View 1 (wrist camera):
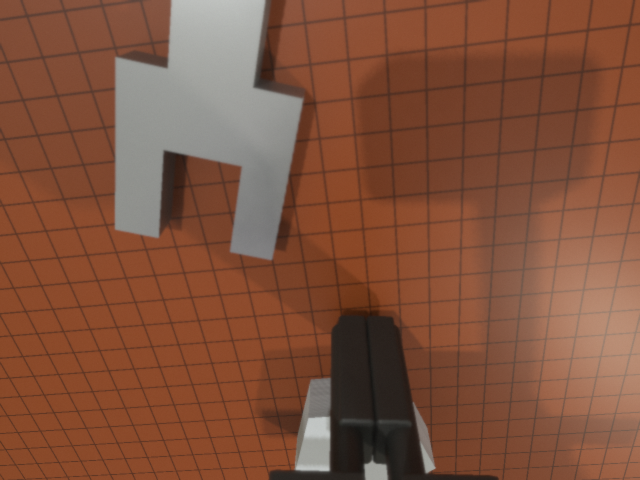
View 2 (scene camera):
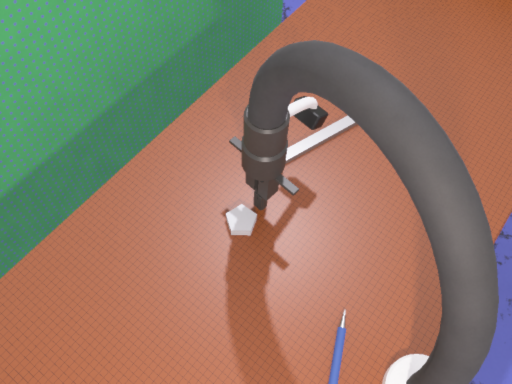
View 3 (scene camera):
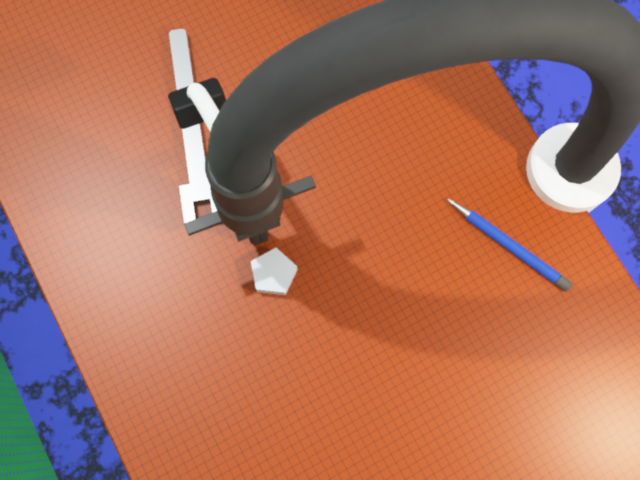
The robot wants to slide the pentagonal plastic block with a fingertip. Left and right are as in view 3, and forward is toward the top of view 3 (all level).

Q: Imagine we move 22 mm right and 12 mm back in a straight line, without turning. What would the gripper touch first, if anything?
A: The pentagonal plastic block
